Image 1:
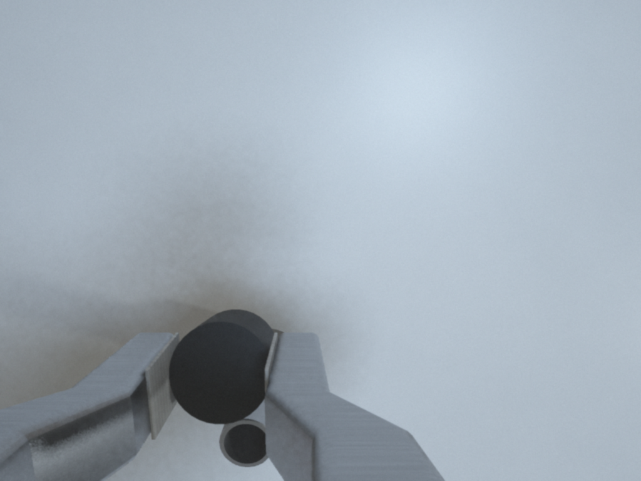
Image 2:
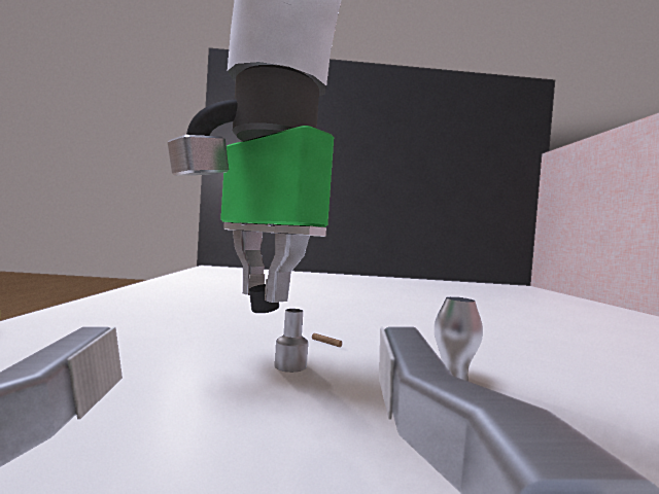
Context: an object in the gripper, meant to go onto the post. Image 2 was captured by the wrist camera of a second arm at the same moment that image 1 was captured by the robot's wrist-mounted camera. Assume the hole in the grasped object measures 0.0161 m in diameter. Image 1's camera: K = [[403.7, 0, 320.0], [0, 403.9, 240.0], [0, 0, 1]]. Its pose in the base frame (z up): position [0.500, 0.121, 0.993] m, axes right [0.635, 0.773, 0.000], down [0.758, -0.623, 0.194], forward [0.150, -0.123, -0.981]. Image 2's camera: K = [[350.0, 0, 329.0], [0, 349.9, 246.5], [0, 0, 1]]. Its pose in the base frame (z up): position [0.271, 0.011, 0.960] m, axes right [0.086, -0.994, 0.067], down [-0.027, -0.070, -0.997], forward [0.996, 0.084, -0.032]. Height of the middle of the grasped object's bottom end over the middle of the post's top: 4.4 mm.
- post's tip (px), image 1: [246, 444]
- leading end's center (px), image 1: [235, 351]
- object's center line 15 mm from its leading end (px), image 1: [221, 371]
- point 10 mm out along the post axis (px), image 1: [238, 472]
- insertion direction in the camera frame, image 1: [0.00, -0.19, 0.98]
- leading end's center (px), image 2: [265, 308]
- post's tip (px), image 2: [294, 310]
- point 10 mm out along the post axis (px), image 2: [295, 297]
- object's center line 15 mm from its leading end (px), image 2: [263, 289]
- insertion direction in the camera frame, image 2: [-0.07, 1.00, 0.03]
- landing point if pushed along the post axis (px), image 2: [265, 314]
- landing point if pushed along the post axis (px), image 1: [239, 343]
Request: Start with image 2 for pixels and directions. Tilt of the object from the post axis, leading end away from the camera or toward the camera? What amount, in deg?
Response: away, 6.8 deg
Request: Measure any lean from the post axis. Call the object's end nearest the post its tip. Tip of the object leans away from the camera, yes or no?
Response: Yes
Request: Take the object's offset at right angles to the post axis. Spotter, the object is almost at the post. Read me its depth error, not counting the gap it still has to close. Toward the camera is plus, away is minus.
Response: +18 mm
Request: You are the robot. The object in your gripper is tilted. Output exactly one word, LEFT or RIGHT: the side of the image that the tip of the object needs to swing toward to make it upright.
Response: LEFT
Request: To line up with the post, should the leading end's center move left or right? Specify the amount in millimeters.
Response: right, 22 mm
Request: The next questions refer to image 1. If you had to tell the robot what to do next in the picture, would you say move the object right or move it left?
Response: I'd say move it right.
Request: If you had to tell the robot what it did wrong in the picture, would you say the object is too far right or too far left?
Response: I'd say it's too far left.
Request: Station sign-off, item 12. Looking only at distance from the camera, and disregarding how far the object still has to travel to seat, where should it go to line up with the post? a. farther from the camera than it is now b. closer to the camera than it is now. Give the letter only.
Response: a
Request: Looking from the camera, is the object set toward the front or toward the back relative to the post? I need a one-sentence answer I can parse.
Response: It is set toward the front.
